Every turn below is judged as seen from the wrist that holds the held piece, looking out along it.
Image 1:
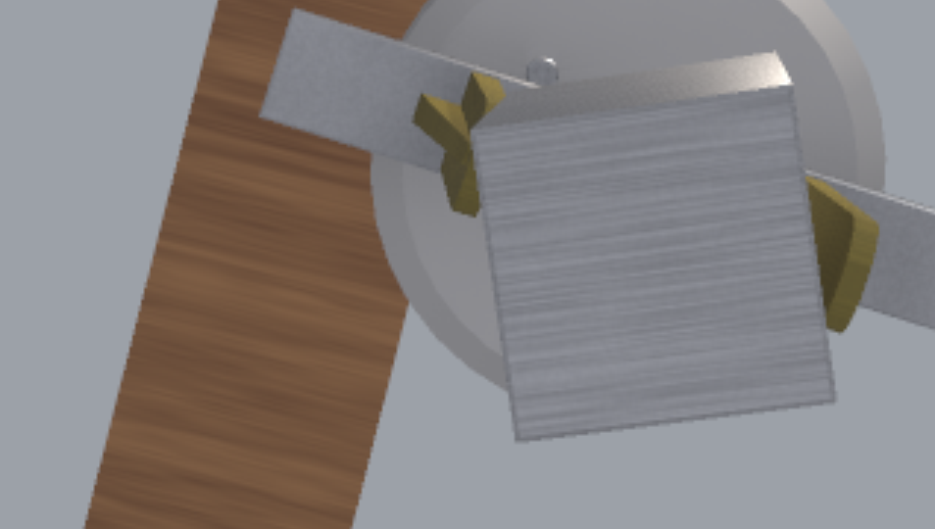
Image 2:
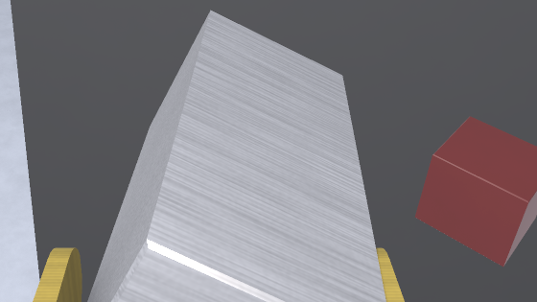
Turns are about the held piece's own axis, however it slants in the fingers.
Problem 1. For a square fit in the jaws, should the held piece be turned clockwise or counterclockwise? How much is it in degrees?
counterclockwise, 26°
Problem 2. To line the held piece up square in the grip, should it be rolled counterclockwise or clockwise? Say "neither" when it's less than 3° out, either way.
counterclockwise
